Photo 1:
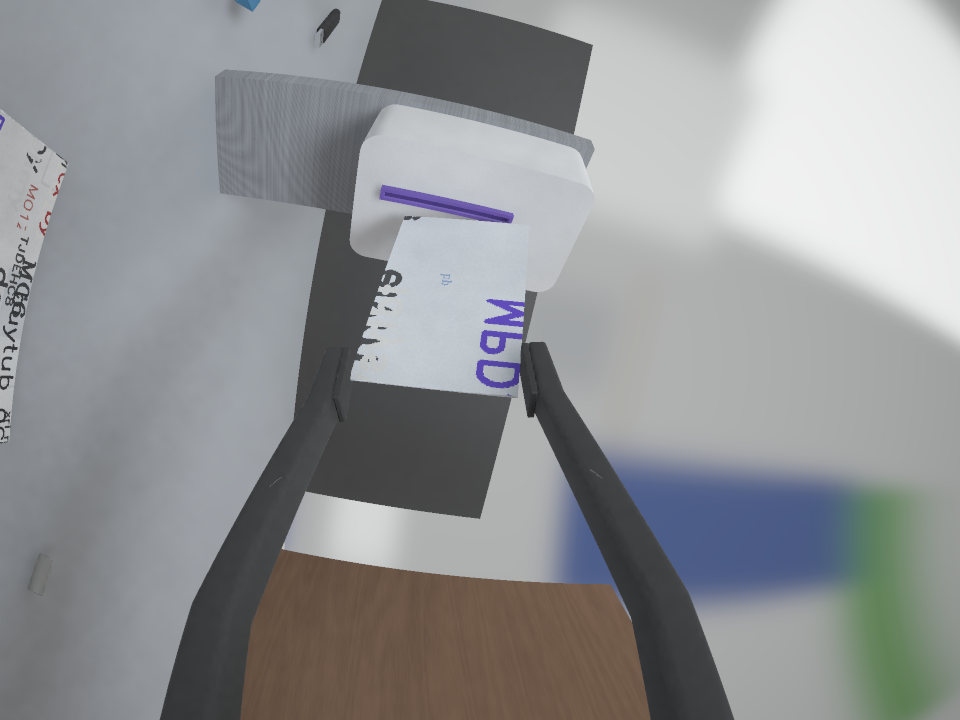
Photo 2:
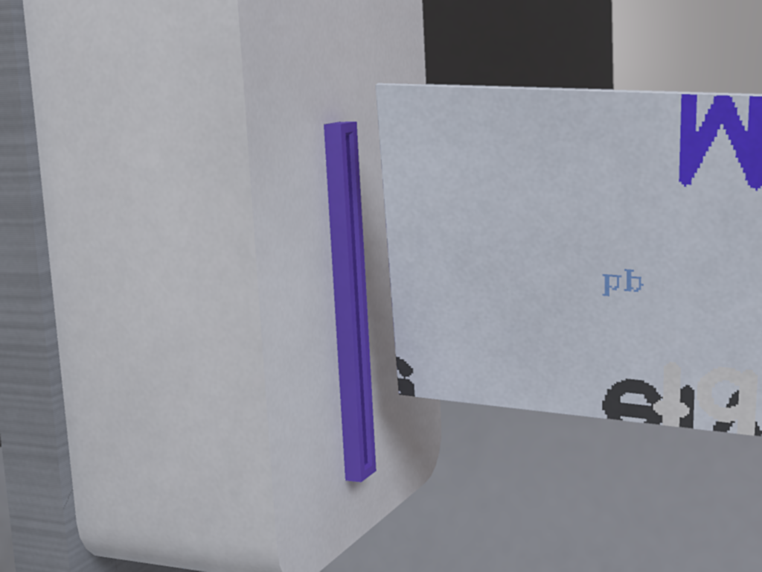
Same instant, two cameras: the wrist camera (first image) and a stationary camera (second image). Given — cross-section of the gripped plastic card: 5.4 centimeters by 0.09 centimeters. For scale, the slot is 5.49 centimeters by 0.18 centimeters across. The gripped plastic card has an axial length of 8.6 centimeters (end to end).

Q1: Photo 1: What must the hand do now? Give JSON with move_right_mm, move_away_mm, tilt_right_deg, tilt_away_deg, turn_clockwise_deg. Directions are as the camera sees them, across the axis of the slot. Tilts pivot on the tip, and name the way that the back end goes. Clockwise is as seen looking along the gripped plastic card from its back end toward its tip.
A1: {"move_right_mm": -9.2, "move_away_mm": -2.2, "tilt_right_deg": 4, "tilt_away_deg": -4, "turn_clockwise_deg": 13}
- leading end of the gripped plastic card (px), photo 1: (466, 220)
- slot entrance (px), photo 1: (446, 207)
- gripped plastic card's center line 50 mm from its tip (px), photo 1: (448, 304)
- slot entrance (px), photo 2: (359, 304)
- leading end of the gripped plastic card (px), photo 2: (388, 247)
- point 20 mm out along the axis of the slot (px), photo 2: (473, 308)
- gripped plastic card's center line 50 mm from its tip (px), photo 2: (705, 270)
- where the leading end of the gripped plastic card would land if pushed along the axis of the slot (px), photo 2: (358, 246)
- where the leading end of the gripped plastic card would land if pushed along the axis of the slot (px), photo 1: (467, 213)
